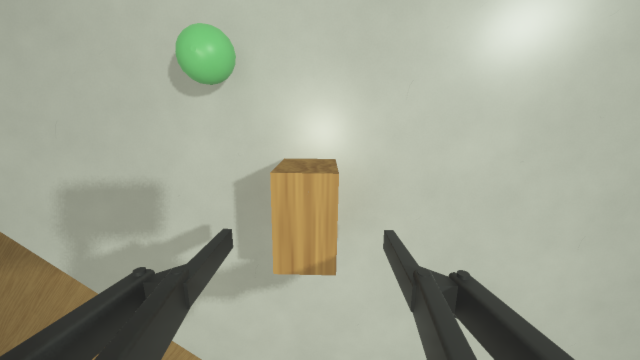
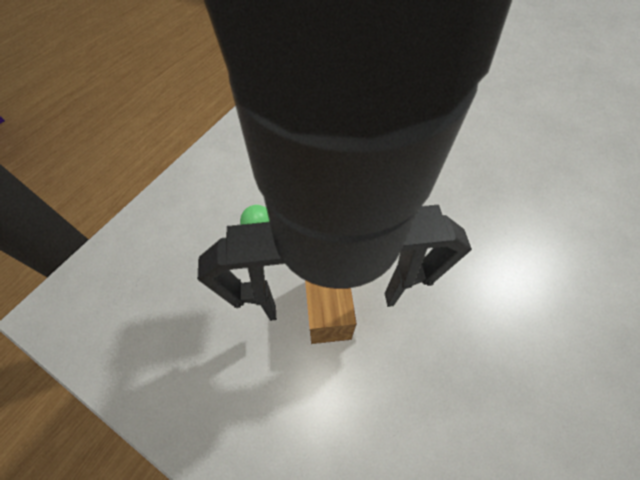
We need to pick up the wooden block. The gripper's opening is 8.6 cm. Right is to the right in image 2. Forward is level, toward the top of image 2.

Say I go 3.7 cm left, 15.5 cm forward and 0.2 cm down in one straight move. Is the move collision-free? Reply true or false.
true
